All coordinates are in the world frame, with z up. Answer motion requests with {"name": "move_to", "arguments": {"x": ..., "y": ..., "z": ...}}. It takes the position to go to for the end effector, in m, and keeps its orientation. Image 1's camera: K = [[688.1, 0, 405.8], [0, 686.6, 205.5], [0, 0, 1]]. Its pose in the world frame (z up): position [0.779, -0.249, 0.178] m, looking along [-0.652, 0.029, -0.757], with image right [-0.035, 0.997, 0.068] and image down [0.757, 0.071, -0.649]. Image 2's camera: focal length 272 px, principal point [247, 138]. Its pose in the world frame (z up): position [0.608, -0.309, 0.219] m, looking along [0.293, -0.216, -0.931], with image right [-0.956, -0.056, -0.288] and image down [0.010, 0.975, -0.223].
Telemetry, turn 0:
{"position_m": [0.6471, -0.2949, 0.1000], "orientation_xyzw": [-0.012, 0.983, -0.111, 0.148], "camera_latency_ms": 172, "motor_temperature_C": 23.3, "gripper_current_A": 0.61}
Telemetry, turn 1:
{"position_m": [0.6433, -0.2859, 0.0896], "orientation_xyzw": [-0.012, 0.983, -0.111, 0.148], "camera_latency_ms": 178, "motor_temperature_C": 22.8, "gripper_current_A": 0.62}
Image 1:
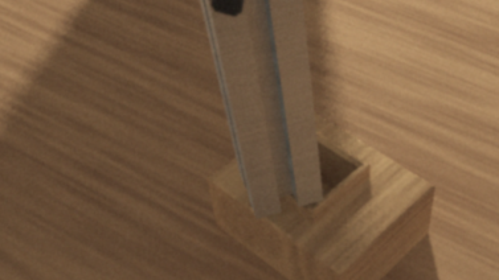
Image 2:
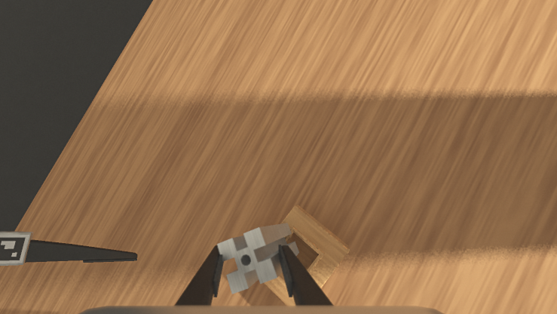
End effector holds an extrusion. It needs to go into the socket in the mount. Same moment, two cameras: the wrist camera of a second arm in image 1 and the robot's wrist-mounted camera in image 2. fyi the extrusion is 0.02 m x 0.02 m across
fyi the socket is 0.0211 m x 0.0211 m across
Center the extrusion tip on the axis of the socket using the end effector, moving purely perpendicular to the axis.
{"name": "move_to", "arguments": {"x": 0.6323, "y": -0.2783, "z": 0.0896}}
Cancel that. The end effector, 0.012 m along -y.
{"name": "move_to", "arguments": {"x": 0.6433, "y": -0.2979, "z": 0.0896}}
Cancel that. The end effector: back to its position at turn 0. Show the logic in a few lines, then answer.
Now at [0.6433, -0.2859, 0.0896]
Move by [0.0038, -0.0090, 0.0104]
x: 0.6433 + 0.0038 = 0.6471
y: -0.2859 - 0.0090 = -0.2949
z: 0.0896 + 0.0104 = 0.1000
So: {"name": "move_to", "arguments": {"x": 0.6471, "y": -0.2949, "z": 0.1000}}
